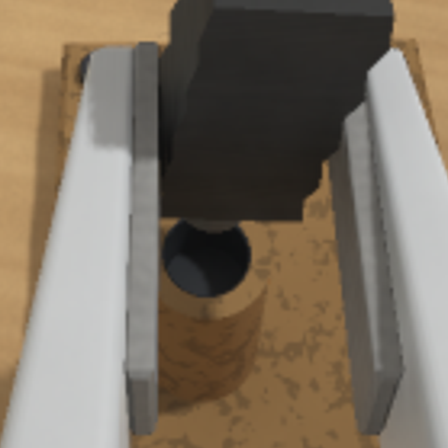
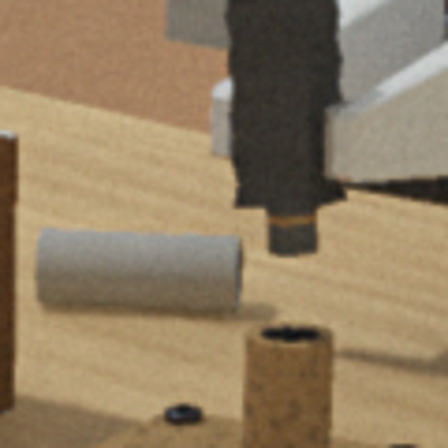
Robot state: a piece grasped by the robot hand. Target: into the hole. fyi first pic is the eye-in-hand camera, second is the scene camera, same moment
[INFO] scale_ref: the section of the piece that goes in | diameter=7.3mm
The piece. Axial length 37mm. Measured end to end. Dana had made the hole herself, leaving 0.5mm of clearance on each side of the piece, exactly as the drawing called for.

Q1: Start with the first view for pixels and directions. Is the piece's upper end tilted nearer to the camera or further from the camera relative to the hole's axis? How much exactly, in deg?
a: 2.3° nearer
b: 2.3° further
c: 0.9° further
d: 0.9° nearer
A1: a
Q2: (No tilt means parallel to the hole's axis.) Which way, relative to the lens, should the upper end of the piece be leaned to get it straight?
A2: Away from the lens
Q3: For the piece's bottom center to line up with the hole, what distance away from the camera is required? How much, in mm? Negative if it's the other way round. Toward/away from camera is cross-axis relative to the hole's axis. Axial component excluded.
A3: 0.1
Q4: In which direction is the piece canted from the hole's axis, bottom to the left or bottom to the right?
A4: left
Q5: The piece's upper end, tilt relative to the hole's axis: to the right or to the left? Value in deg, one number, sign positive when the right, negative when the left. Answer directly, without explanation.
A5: 6.8
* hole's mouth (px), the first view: [206, 253]
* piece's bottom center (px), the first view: [211, 194]
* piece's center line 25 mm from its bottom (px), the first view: [262, 47]
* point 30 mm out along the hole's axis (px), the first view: [219, 82]
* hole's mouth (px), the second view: [290, 334]
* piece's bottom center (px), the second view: [293, 253]
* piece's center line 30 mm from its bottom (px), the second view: [284, 44]
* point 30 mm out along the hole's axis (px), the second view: [297, 131]
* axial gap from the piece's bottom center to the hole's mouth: 12.1 mm
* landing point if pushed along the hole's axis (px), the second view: [290, 333]
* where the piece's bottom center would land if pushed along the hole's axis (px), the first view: [206, 254]
